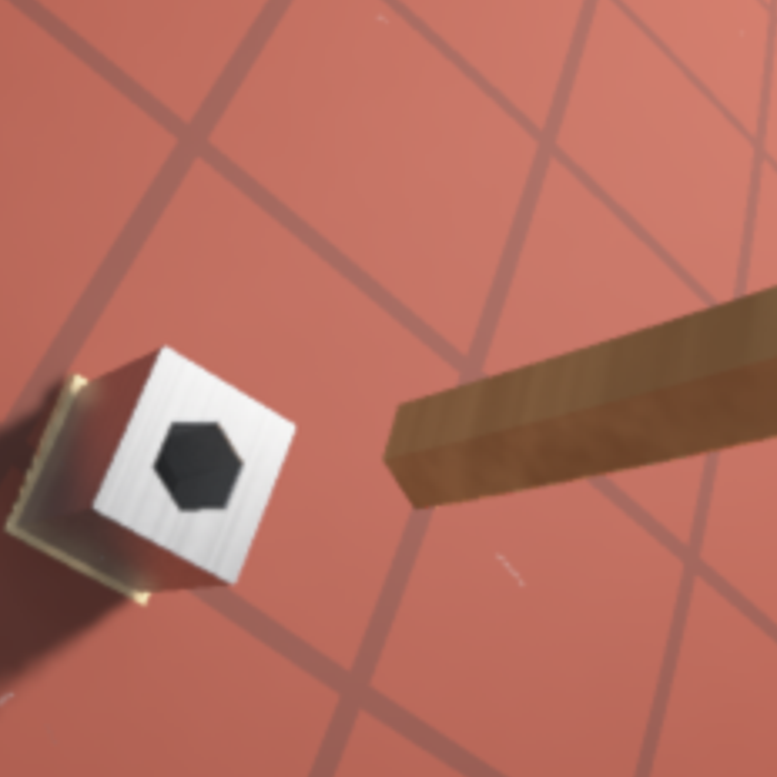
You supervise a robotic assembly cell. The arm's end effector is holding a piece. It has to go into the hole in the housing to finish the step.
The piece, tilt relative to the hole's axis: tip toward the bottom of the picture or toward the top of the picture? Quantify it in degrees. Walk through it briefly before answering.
Tip at (430, 454)
20 mm back along its center line: (639, 401)
If it were straight, that would be at (639, 401)
The difference has a component of 0.1 px toward the bottom of the picture
At about 17.05 px/mm, that's 0.1 / 17.05 = 0.0 mm
Its tail end leans asin(0.0 / 20) = 0° that way
Answer: 0 degrees
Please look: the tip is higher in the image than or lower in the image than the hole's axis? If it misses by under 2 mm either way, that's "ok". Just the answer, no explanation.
Lower
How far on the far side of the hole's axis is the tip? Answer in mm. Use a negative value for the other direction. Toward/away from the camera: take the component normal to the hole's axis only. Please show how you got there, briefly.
Tip at (430, 454), hole at (199, 465)
Gap along the axis ≈ 39.8 mm
Pushed straight in, it lands at (172, 513)
Its miss has a component of 37.0 px nearer to the camera
Scale that way ≈ 9.08 px/mm
Offset = 37.0 / 9.08 = 4.1 mm
Answer: -4.1
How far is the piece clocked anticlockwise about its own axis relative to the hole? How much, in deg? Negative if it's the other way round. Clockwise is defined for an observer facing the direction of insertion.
3
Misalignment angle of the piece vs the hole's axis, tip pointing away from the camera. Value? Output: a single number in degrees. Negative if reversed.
0
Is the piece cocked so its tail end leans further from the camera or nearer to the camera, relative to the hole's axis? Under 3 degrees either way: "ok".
ok
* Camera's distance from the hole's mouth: 12.7 cm
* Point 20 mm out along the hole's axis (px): (310, 434)
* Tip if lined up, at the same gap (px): (458, 390)
